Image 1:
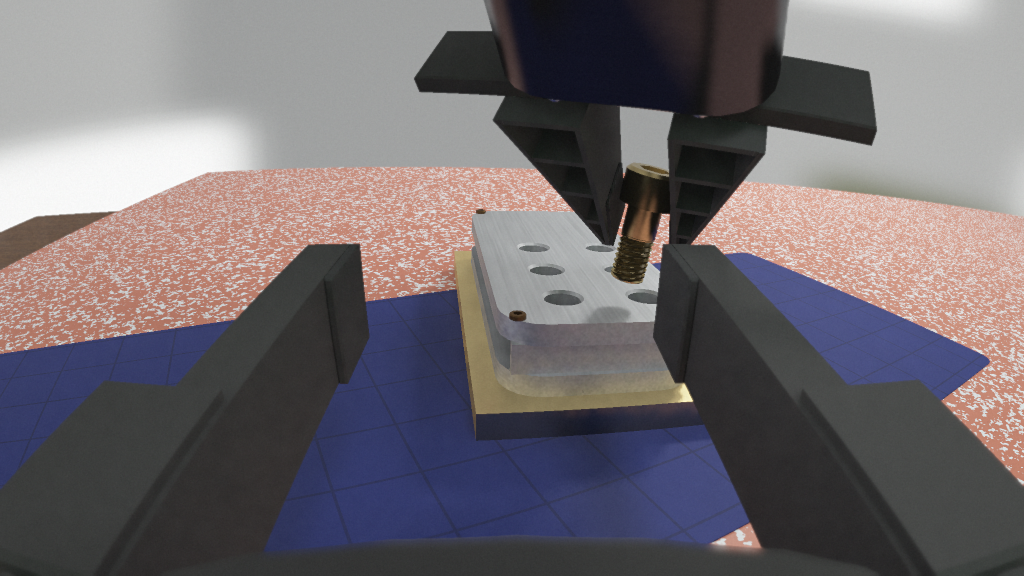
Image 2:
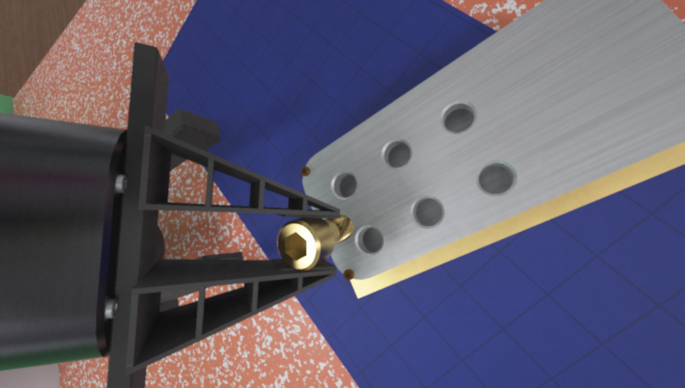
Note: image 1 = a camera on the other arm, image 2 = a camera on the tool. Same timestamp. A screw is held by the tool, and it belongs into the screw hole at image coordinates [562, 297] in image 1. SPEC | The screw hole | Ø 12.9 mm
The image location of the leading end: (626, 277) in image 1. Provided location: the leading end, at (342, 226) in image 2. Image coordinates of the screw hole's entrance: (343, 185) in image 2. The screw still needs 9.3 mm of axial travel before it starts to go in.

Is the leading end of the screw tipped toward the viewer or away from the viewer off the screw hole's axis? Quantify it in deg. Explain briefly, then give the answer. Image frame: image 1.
Leading end at (626, 277)
30 mm back along its center line: (649, 193)
If it were straight, that would be at (635, 190)
The difference has a component of 0.5 px toward the viewer
At about 0.57 px/mm, that's 0.5 / 0.57 = 0.9 mm
Its back end leans asin(0.9 / 30) = 2° that way, so its leading end points away from the viewer
=> Away, 2 deg
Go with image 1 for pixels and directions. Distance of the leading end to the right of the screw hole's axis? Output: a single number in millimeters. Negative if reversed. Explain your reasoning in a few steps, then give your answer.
Leading end at (626, 277), screw hole at (562, 297)
Gap along the axis ≈ 9.3 mm
Pushed straight in, it lands at (623, 302)
Its miss has a component of 61.6 px to the right
Scale that way ≈ 2.88 px/mm
Offset = 61.6 / 2.88 = 21.4 mm
=> 21.4
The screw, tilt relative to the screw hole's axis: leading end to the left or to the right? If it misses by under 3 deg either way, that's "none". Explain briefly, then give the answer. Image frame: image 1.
Leading end at (626, 277)
30 mm back along its center line: (649, 193)
If it were straight, that would be at (635, 190)
The difference has a component of 13.9 px to the right
At about 3.04 px/mm, that's 13.9 / 3.04 = 4.6 mm
Its back end leans asin(4.6 / 30) = 9° that way, so its leading end points to the left
=> Left
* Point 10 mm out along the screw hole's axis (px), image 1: (564, 270)
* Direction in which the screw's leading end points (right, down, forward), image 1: [-0.19, 0.90, 0.40]
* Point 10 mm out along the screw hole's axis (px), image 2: (335, 183)
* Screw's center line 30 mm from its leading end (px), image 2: (308, 241)
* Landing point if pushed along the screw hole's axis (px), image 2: (351, 226)
